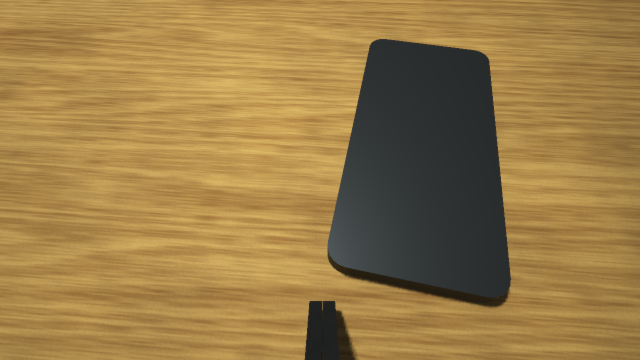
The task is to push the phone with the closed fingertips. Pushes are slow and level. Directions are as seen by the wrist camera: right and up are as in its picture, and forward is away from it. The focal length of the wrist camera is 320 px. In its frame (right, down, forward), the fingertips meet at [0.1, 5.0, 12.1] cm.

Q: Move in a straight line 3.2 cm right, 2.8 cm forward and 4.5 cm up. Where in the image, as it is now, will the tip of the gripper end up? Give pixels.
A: [389, 190]

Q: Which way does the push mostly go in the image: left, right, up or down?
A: up

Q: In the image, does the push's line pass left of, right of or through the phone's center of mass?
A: Through it

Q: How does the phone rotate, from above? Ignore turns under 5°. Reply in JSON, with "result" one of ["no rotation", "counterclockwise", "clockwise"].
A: {"result": "no rotation"}
